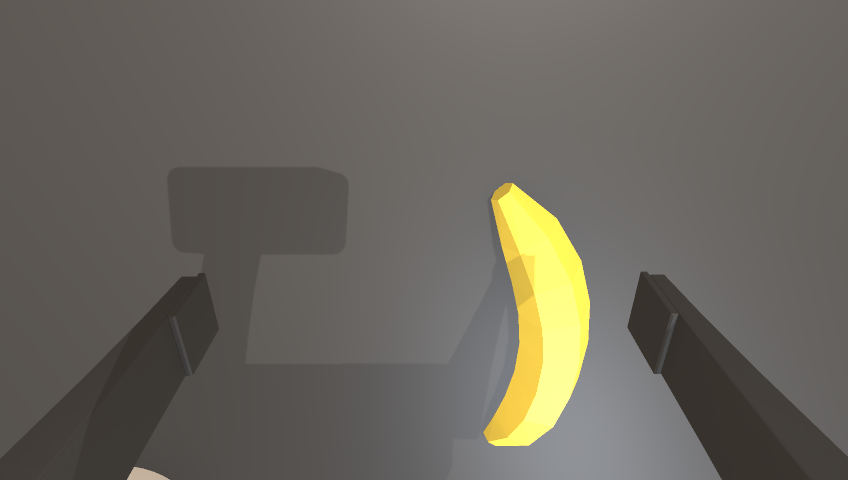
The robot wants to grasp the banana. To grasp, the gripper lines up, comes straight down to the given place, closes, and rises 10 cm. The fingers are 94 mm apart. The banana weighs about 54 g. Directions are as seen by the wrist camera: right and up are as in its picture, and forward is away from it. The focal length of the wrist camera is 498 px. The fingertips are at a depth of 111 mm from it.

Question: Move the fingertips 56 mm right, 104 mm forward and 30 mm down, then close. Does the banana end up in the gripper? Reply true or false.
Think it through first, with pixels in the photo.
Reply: Open fingertips: (443, 341) and (660, 340)
Their height above the table: 8 mm
Way in: clear.
The fingers overlap it by 17 mm from their tips.
Width at the pads: 28 mm
Once gripped, the pads press on it head-on.
Weight: about 54 g
Center of mass: (540, 341), 5 mm horizontally from the middle of where it's gripped
The pads can hold that.
Answer: true

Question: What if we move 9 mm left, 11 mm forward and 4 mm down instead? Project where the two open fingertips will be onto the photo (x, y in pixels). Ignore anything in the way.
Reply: (195, 312) and (579, 310)

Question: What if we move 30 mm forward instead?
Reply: (258, 288) and (588, 287)

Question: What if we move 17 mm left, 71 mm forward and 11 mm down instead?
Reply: (247, 306) and (504, 305)

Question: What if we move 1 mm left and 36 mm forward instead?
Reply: (261, 286) and (579, 285)

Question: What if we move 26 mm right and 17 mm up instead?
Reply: (328, 226) and (748, 225)

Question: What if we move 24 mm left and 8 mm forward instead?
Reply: (126, 297) and (517, 295)

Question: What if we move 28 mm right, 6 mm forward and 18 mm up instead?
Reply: (343, 223) and (741, 222)
